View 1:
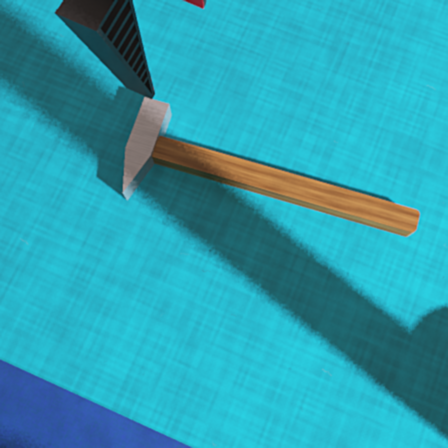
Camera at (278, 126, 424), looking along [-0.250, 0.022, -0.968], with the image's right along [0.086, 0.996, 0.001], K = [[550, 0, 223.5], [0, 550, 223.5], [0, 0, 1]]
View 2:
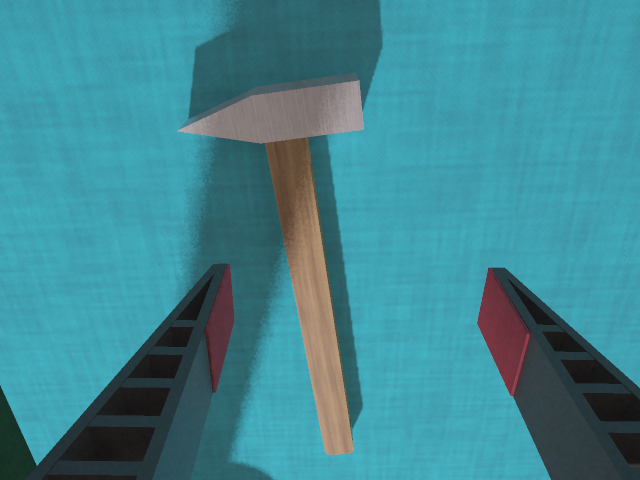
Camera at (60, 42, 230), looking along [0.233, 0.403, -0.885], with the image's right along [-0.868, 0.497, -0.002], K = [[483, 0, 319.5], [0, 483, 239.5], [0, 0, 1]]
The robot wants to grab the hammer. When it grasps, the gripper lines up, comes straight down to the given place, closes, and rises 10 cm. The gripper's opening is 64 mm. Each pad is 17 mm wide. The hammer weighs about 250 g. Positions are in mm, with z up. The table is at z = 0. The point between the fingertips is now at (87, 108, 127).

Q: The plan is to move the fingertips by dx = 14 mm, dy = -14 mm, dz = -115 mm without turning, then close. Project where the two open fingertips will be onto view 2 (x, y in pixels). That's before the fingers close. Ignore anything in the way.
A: (230, 143) and (369, 145)

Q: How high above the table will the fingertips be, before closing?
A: 12 mm

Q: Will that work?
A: No.
